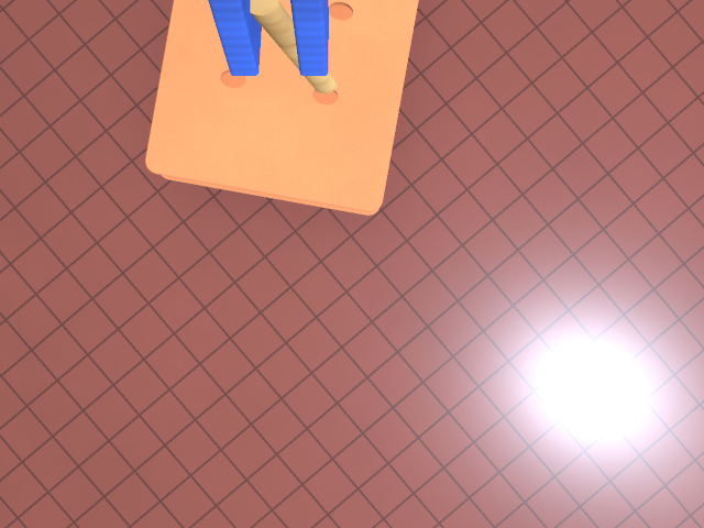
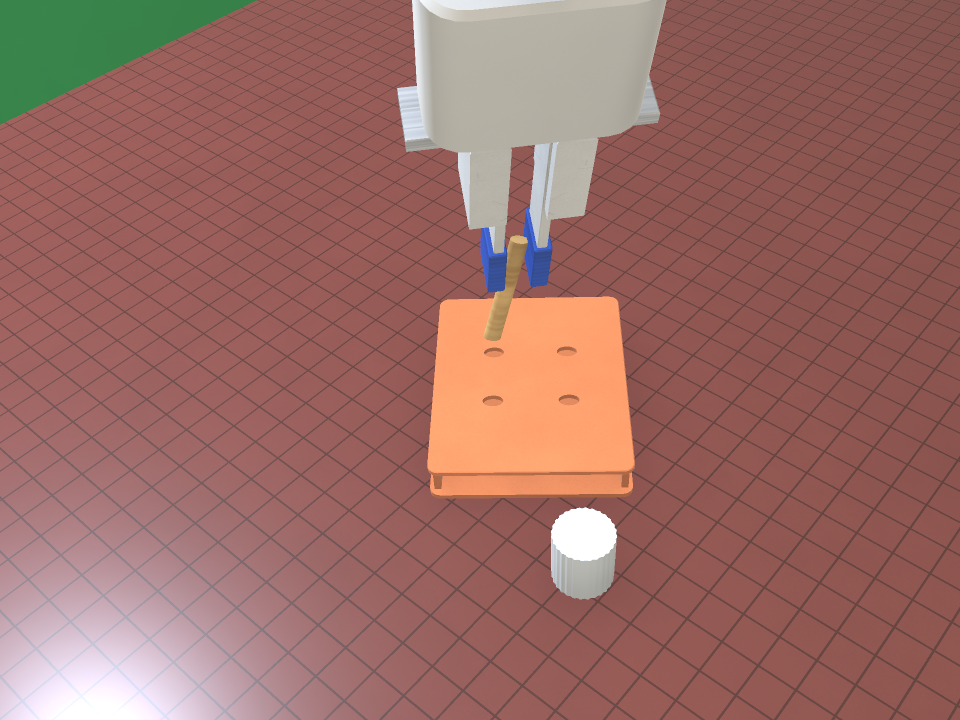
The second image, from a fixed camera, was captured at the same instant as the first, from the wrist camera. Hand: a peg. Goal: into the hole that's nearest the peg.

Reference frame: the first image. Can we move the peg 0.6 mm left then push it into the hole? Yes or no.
No. Swing the peg's back end 13° right and 4° to the near side, pivoting on its lower end. Twist it 10° clockwise, as seen from its back end. Then make that move, and push it straight in.
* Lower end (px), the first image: (325, 85)
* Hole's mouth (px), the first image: (325, 95)
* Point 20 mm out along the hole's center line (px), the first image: (323, 77)
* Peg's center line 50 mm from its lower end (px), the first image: (273, 18)
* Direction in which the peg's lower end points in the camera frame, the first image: [0.22, 0.04, 0.97]
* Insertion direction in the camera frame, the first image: [-0.01, 0.00, 1.00]
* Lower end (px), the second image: (492, 336)
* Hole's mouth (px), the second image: (494, 352)
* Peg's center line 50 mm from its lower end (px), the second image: (515, 252)
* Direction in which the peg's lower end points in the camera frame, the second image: [-0.19, 0.69, 0.69]
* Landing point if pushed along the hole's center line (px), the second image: (493, 353)
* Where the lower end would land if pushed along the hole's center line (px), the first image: (327, 94)
